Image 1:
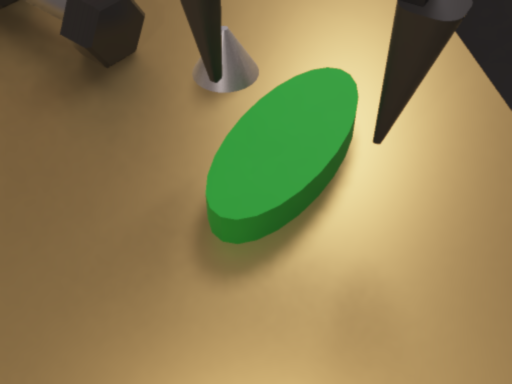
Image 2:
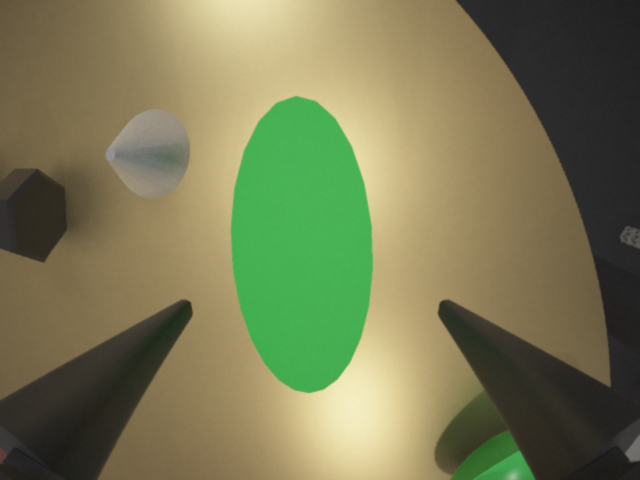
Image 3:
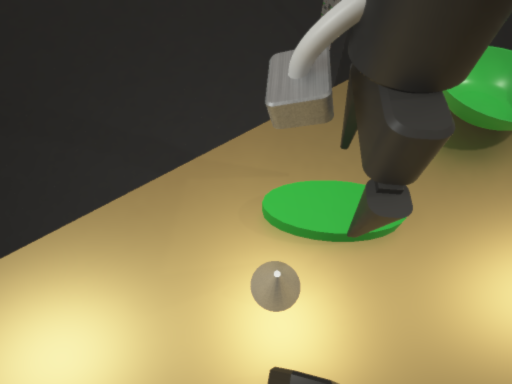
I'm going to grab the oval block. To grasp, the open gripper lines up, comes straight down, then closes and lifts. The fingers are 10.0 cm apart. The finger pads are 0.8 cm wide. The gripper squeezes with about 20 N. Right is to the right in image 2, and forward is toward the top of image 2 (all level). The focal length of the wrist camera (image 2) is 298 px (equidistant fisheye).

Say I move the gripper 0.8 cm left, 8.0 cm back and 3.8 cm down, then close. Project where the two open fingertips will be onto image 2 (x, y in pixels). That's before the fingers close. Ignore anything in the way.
(225, 387) and (382, 389)

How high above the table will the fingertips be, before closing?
1.0 cm

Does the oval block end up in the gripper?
No.
